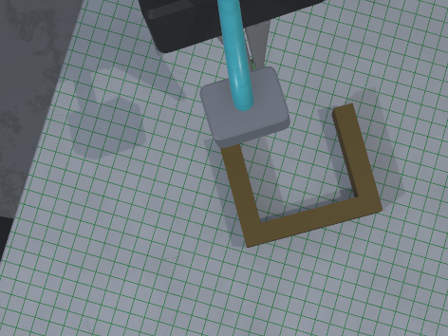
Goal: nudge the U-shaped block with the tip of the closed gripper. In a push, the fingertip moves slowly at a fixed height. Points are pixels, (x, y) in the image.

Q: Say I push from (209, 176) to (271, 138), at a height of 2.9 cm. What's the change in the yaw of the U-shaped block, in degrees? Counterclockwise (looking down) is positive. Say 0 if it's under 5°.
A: -25
